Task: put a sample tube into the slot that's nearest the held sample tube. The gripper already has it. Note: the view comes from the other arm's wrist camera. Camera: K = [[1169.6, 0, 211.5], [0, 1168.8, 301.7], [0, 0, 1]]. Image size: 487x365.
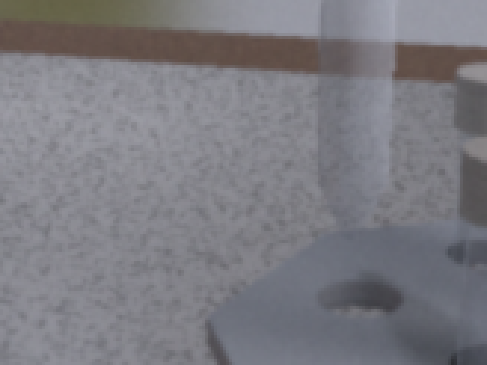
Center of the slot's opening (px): (359, 297)
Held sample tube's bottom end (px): (350, 237)
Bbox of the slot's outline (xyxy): [316, 280, 403, 316]
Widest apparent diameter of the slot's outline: 87 px
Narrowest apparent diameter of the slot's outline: 36 px
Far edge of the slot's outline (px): (359, 280)
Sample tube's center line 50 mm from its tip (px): (356, 47)
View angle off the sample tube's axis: 69 degrees
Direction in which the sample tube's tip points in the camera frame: [0.02, 0.91, 0.42]
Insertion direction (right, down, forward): [0.02, 0.91, 0.42]
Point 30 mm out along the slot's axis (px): (363, 181)
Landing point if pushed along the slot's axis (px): (349, 257)
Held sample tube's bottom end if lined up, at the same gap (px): (360, 275)
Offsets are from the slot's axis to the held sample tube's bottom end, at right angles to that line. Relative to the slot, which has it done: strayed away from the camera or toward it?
away
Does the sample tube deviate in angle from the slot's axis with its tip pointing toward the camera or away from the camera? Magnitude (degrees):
0 degrees
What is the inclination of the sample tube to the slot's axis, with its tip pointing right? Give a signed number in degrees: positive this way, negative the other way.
0
